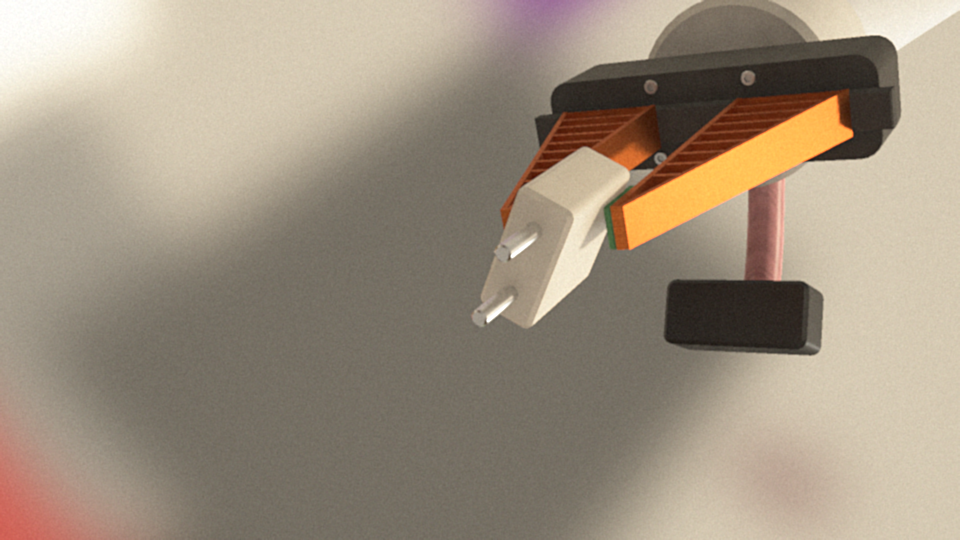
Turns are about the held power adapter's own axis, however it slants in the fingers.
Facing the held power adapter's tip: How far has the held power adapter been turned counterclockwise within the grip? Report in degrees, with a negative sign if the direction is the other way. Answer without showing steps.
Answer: -31
